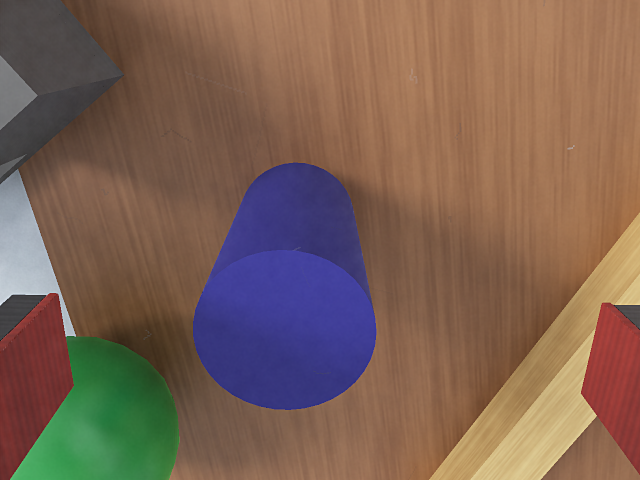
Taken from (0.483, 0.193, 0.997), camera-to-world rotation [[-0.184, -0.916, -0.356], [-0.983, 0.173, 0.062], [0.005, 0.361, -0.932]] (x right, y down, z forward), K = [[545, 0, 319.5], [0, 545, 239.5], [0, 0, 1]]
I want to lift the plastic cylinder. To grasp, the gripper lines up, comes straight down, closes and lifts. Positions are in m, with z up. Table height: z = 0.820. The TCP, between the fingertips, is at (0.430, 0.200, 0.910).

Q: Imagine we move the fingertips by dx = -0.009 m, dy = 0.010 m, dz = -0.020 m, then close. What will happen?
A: It's held firmly, and lifts cleanly.
